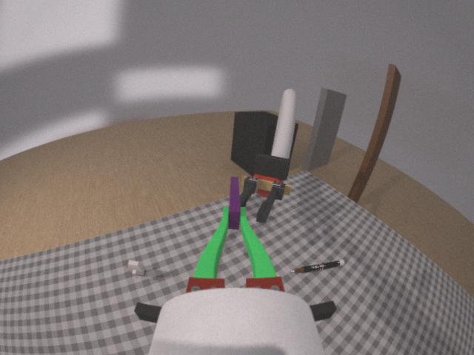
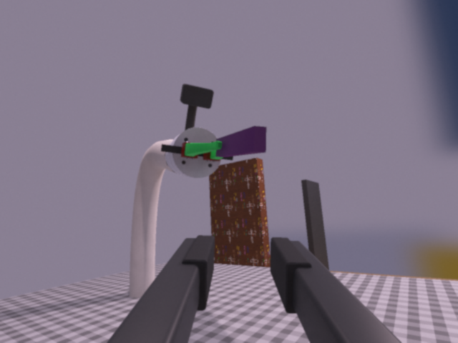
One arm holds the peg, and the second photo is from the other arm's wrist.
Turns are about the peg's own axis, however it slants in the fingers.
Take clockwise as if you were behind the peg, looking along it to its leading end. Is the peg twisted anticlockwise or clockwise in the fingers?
Clockwise
